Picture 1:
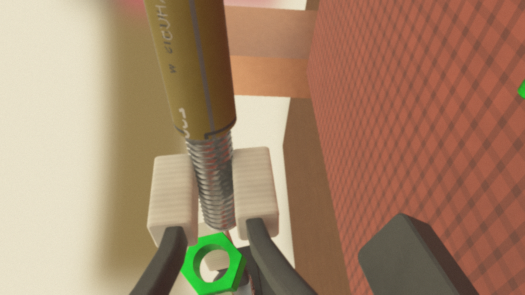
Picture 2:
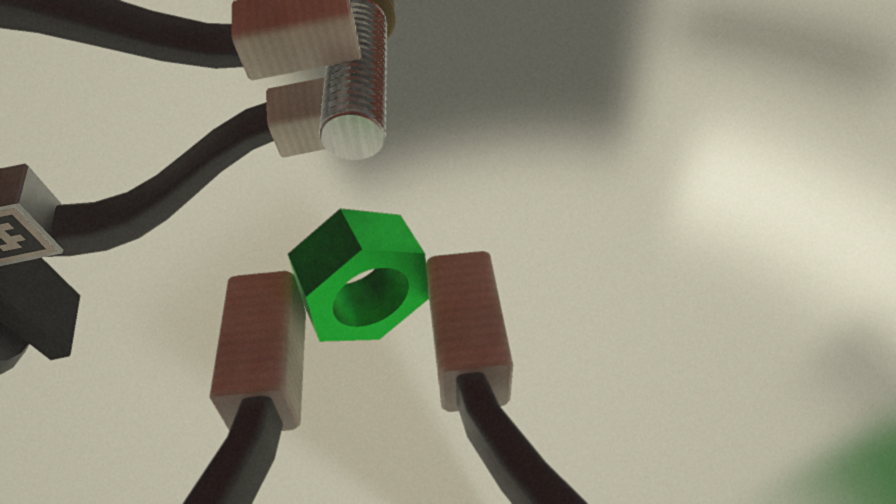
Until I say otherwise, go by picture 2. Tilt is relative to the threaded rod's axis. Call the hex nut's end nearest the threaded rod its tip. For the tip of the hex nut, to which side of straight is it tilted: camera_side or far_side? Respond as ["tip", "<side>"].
["tip", "far_side"]
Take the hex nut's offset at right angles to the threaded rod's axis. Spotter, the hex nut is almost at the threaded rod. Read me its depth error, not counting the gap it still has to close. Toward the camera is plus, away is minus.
-6.6 mm
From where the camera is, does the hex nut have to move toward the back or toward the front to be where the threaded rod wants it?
front
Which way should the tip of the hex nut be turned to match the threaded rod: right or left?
Right
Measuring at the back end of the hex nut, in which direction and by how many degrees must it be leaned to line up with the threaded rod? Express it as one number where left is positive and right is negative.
+21°
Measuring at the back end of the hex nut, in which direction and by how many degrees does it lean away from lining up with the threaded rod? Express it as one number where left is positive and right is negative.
-21°
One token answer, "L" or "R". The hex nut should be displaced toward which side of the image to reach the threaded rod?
L
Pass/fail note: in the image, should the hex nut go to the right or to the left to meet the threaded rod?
To the left
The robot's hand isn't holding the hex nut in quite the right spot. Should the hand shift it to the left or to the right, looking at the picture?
It should shift it to the left.
